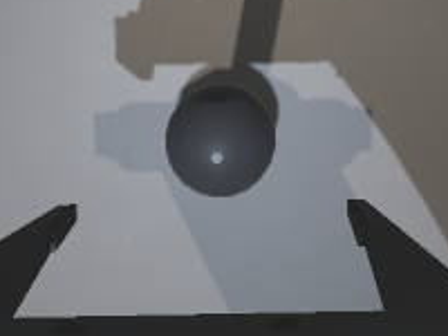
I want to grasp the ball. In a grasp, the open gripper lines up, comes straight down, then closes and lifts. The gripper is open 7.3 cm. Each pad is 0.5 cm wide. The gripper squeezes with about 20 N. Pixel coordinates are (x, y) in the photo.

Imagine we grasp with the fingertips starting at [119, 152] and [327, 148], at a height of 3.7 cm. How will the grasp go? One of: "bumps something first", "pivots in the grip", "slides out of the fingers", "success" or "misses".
slides out of the fingers
